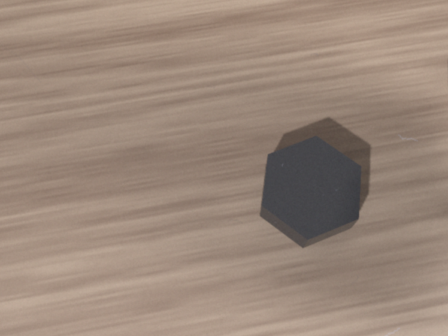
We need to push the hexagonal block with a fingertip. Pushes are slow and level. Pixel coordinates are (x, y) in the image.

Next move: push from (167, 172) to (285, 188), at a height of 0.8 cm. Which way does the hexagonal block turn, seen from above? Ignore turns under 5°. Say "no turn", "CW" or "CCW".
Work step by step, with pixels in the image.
In the image, it goes mostly right.
The center of mass is at (309, 191).
The push's line passes through the center of mass.
Pushing right, through the center of mass, slides it with almost no turn.
Answer: no turn
